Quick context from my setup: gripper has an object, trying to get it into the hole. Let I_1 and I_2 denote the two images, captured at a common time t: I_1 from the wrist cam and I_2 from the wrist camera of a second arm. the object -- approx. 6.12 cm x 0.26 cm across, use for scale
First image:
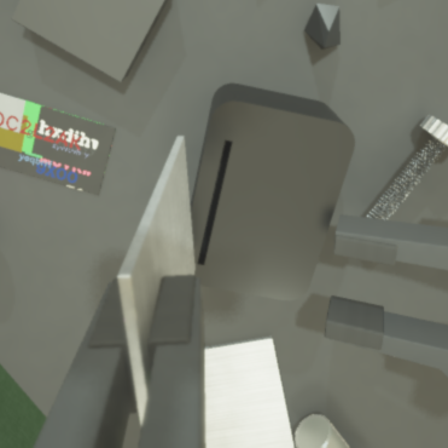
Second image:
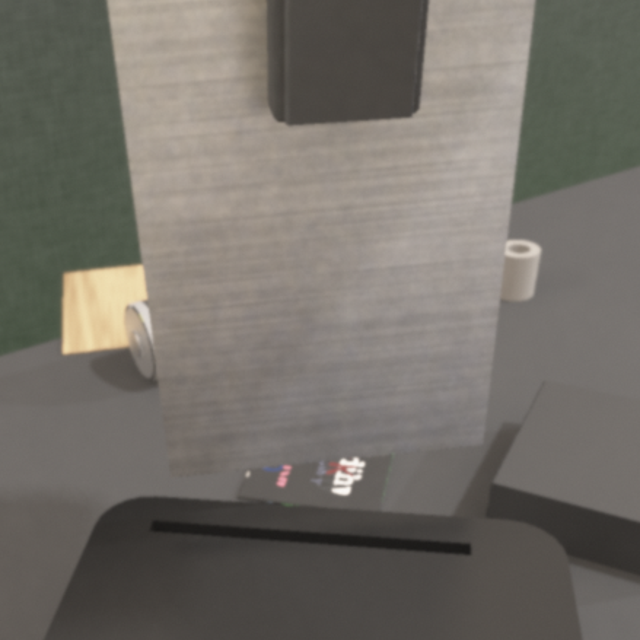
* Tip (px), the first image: (186, 205)
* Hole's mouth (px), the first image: (214, 205)
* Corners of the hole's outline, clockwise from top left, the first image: (224, 139), (232, 141), (204, 265), (197, 264)
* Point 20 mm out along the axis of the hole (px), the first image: (213, 227)
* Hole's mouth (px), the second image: (306, 537)
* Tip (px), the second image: (326, 458)
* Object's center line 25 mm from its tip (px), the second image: (325, 342)
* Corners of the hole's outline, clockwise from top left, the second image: (152, 520), (471, 543), (471, 555), (148, 531)
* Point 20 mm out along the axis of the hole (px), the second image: (306, 453)
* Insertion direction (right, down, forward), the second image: [0.05, 0.78, 0.62]
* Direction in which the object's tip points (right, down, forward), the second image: [0.07, 0.81, 0.59]
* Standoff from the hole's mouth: 0.010 m
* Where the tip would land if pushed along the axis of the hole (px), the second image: (325, 499)
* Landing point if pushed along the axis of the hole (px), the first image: (188, 195)
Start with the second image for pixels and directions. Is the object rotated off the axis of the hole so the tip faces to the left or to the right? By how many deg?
1° right
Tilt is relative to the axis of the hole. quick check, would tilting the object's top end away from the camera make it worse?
yes
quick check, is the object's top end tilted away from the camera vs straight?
yes
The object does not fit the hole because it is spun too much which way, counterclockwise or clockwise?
counterclockwise
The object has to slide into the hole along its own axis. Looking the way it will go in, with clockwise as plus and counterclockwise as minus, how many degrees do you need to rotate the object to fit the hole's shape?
+15°
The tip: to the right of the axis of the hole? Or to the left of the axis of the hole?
Right
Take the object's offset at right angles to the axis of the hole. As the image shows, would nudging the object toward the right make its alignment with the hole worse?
Yes
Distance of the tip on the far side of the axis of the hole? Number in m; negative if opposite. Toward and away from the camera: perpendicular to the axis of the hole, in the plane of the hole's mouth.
+0.012
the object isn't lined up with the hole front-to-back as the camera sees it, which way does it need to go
forward, toward the camera
